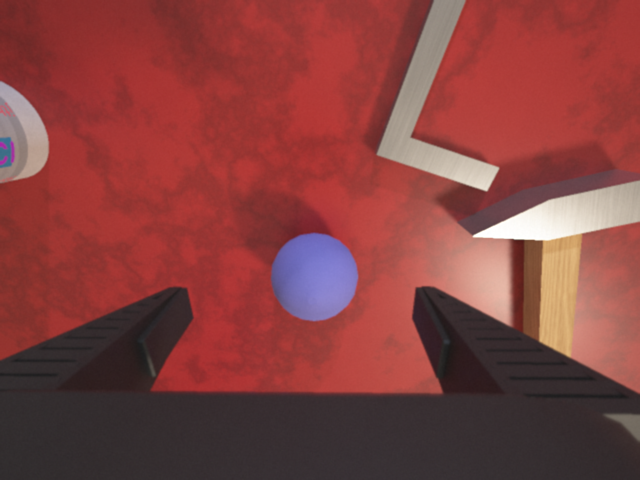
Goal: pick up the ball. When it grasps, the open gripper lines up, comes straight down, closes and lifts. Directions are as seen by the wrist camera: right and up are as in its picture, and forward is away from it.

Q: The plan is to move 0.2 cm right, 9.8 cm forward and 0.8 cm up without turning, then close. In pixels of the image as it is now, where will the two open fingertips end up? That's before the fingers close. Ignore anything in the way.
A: (256, 260) and (371, 259)

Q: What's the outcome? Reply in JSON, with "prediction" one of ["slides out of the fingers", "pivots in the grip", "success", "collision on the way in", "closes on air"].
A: {"prediction": "success"}

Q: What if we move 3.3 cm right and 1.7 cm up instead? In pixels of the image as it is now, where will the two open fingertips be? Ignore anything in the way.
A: (283, 255) and (507, 254)

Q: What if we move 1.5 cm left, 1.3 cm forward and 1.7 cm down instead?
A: (167, 339) and (363, 339)

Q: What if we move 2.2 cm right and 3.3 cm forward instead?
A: (269, 287) and (439, 287)

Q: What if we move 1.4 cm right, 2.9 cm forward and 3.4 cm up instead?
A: (249, 213) and (423, 211)

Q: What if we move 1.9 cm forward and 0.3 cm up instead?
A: (211, 286) and (398, 286)

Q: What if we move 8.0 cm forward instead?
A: (246, 275) and (372, 275)

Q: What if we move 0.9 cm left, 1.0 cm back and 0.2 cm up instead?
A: (149, 301) and (394, 301)
